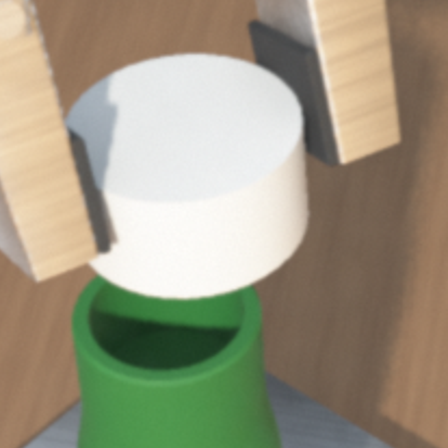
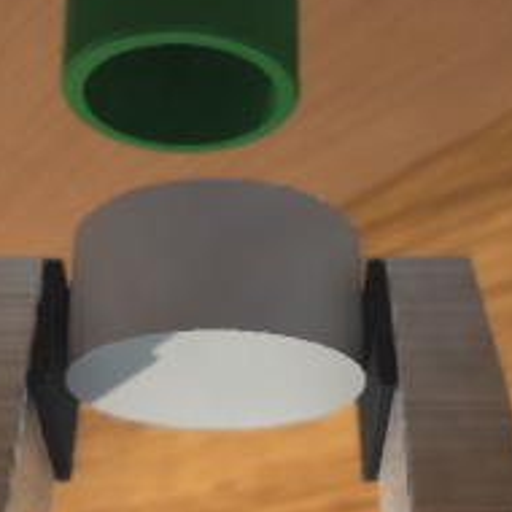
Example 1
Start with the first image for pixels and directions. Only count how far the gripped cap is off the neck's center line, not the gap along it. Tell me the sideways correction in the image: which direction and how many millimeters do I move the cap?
Left, 5 mm

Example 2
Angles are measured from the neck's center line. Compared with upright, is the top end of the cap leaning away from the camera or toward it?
away
